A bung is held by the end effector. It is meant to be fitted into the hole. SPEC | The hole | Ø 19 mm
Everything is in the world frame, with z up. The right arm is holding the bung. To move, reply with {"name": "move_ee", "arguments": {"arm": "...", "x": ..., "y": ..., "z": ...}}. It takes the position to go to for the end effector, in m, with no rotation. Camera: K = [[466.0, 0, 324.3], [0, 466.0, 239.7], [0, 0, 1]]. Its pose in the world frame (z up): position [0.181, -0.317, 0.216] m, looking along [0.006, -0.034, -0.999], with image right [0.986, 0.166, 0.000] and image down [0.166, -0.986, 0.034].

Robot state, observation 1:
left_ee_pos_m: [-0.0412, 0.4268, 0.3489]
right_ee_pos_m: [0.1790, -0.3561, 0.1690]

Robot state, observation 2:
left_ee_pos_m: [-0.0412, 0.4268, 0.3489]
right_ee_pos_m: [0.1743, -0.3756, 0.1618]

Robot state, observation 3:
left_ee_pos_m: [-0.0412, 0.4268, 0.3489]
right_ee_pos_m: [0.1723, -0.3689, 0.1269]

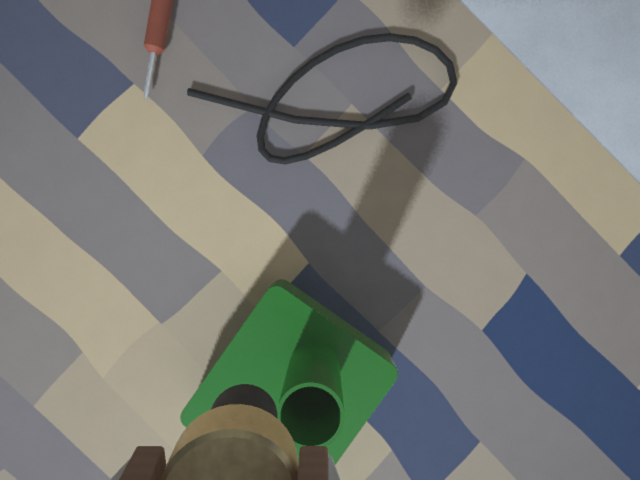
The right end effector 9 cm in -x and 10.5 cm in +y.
{"name": "move_ee", "arguments": {"arm": "right", "x": 0.0823, "y": -0.2639, "z": 0.1269}}
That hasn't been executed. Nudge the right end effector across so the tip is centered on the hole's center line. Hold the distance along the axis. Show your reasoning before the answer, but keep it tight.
Now at [0.1723, -0.3689, 0.1269]
Move by [0.0177, -0.0083, 0.0000]
x: 0.1723 + 0.0177 = 0.1900
y: -0.3689 - 0.0083 = -0.3772
z: 0.1269 + 0.0000 = 0.1269
So: {"name": "move_ee", "arguments": {"arm": "right", "x": 0.1900, "y": -0.3772, "z": 0.1269}}
